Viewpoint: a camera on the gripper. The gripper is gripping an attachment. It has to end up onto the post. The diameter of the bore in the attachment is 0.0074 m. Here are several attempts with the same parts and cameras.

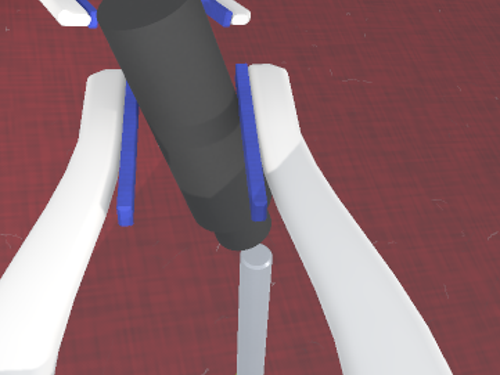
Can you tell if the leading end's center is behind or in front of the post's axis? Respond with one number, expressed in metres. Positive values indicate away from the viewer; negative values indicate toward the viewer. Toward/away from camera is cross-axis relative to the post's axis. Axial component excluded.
0.0012
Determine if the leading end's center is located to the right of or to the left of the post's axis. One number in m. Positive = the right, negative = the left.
-0.0029
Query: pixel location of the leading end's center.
[243, 227]

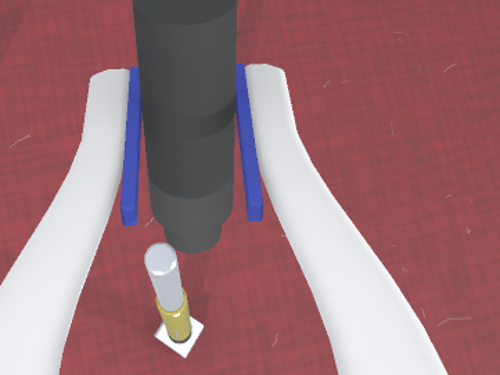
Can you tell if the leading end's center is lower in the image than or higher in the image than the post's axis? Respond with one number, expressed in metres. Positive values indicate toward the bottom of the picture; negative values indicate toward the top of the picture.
-0.0051
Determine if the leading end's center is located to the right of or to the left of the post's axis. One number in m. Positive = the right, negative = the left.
0.0069
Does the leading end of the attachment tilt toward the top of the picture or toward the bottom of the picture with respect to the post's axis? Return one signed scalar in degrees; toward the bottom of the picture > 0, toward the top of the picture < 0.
25
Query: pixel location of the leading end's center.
[192, 230]

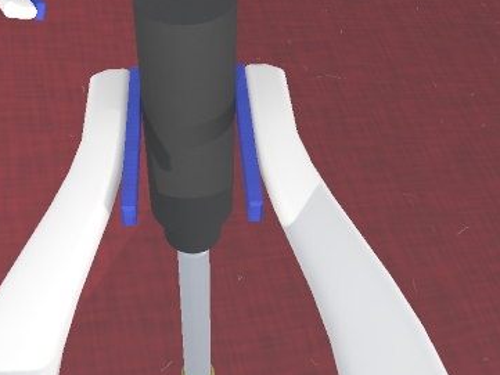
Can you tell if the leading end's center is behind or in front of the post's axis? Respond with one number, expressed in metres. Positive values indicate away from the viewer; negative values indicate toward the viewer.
0.0000
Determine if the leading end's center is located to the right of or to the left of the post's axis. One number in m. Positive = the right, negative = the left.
0.0000
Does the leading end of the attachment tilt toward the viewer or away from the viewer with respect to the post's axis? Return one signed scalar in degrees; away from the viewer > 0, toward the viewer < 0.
0
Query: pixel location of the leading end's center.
[192, 230]

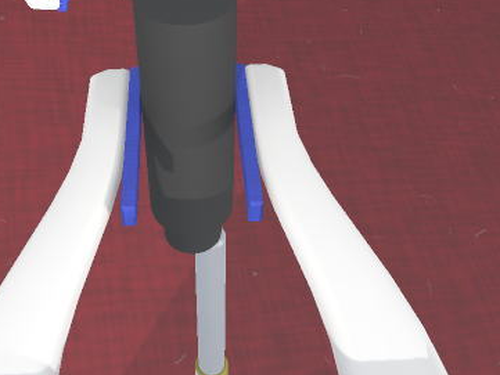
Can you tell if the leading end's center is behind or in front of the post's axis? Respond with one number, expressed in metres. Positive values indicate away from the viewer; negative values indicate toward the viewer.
-0.0021
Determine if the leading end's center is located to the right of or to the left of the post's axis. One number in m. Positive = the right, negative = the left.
-0.0037
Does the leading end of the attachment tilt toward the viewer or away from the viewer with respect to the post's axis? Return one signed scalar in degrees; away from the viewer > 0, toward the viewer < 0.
0
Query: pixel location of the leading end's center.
[192, 230]

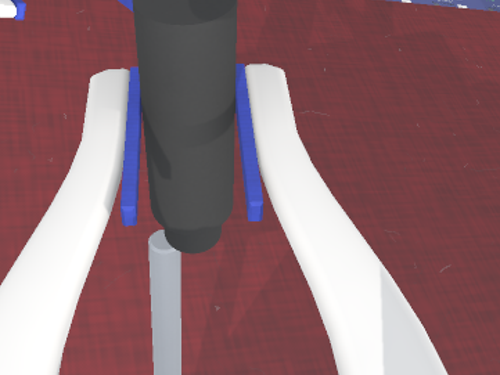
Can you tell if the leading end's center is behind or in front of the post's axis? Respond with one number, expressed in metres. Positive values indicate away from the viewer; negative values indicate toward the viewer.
0.0004
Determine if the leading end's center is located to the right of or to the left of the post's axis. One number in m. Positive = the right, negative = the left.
0.0060
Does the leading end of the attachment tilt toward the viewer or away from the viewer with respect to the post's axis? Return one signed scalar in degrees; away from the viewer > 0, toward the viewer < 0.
5
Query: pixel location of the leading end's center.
[192, 230]
